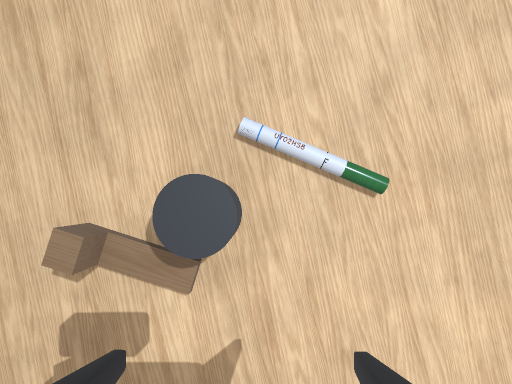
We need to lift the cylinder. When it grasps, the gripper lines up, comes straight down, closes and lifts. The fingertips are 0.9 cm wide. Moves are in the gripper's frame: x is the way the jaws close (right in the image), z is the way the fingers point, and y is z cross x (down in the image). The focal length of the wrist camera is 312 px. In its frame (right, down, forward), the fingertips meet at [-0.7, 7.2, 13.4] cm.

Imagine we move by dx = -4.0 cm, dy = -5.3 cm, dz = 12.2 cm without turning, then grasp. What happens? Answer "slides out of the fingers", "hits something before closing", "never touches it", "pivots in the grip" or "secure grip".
secure grip

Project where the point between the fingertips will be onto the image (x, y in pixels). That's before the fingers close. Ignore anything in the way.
[202, 218]

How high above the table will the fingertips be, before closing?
3.3 cm

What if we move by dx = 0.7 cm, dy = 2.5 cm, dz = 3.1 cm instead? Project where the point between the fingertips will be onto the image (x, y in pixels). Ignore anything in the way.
[257, 379]

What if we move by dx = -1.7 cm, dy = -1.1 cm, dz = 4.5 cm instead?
[216, 299]

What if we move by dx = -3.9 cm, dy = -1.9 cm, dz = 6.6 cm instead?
[186, 277]
